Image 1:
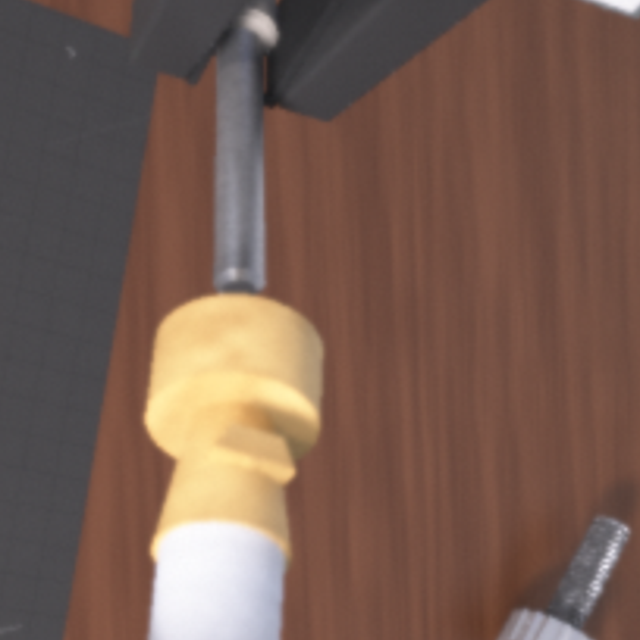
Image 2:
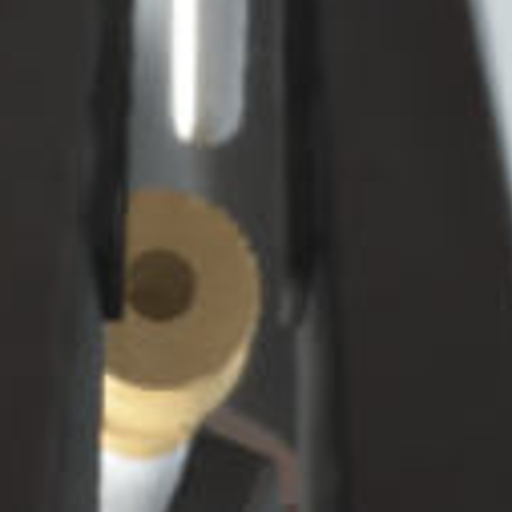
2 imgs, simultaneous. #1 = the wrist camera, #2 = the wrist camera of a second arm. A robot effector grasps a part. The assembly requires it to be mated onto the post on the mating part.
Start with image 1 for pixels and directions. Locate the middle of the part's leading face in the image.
[239, 347]

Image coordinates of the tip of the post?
[239, 290]

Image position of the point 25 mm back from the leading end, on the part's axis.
[218, 591]

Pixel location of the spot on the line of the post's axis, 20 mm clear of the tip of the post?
[238, 466]

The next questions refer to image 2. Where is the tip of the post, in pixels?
[205, 115]

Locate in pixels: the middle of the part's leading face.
[160, 285]

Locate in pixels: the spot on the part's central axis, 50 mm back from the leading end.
[119, 491]

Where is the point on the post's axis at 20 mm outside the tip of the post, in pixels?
[204, 217]

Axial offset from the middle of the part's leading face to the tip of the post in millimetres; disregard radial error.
12 mm

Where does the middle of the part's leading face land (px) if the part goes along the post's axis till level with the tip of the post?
[157, 224]

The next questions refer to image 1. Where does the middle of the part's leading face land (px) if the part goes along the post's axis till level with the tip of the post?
[239, 236]

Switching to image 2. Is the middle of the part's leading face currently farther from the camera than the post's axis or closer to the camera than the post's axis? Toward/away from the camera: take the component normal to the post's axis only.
Closer

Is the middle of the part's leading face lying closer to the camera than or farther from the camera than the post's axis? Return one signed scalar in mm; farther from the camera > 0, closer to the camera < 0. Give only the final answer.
-8

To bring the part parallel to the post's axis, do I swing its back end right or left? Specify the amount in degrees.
Right, 5°

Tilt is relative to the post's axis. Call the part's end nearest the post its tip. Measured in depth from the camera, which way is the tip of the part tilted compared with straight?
Away from the camera
